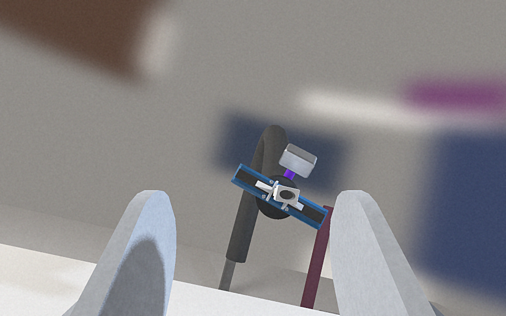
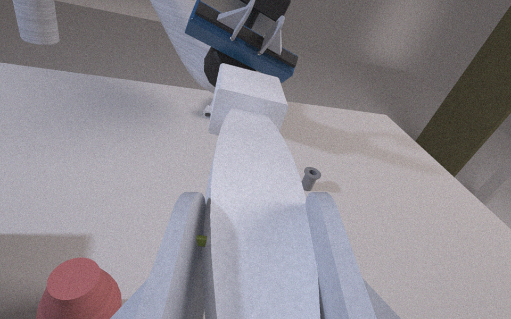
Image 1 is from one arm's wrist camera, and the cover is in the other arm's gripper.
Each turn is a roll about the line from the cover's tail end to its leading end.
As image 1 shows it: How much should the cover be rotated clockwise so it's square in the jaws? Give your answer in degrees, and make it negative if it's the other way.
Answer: +16
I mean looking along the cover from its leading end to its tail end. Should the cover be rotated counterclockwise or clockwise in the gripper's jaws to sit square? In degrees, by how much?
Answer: 16° clockwise
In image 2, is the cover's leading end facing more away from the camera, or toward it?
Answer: Away
